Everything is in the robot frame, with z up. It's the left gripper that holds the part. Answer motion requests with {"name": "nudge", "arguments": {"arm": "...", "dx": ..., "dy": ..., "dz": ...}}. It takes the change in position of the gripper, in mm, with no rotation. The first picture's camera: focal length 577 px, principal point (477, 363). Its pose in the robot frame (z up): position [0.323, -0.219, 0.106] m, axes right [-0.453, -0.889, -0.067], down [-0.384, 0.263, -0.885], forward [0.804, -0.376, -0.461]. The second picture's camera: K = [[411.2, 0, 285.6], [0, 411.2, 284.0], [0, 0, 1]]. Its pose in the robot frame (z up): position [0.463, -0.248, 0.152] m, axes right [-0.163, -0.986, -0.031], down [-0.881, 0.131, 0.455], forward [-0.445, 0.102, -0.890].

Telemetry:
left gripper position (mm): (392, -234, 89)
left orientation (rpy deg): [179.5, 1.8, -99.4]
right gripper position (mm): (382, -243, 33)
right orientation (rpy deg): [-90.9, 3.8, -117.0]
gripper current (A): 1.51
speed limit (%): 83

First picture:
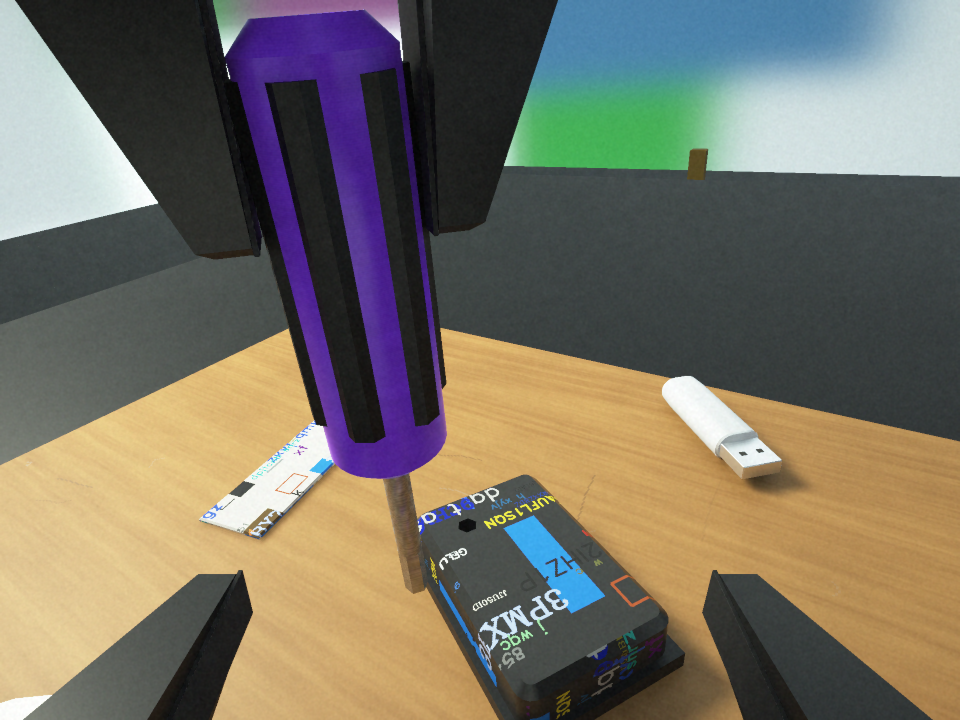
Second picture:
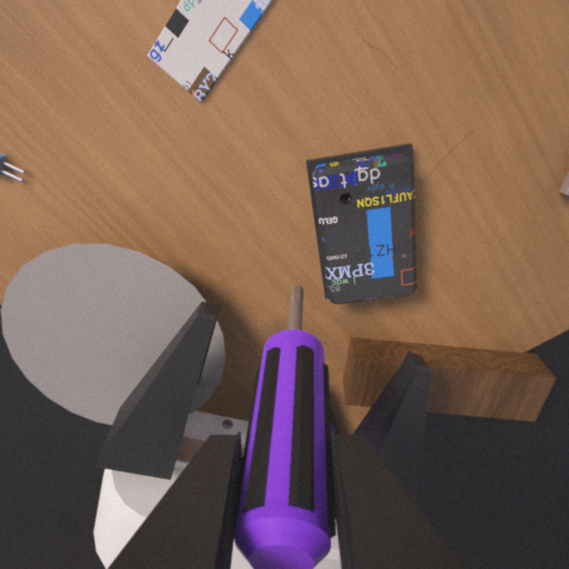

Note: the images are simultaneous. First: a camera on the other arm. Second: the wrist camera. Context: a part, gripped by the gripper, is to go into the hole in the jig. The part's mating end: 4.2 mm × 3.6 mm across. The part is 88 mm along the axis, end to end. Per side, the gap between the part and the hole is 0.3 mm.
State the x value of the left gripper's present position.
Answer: 392
